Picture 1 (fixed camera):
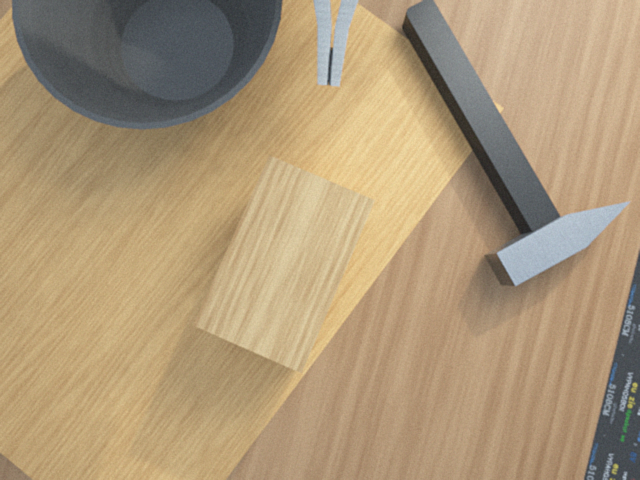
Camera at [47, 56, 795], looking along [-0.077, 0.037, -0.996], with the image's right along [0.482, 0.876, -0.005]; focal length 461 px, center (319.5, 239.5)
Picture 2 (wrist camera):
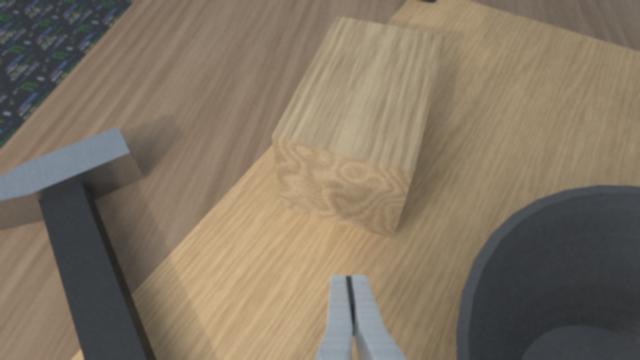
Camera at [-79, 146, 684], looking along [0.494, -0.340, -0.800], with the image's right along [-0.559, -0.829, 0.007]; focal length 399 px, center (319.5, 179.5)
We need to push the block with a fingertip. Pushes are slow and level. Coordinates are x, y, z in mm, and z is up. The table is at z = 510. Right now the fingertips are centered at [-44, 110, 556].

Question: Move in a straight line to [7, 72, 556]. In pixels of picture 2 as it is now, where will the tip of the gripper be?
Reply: [348, 147]

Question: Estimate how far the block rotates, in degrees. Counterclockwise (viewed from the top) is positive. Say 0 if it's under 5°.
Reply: 0

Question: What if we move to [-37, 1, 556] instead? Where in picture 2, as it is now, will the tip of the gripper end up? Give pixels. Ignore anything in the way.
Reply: [542, 142]

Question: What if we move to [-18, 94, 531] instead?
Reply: [339, 244]
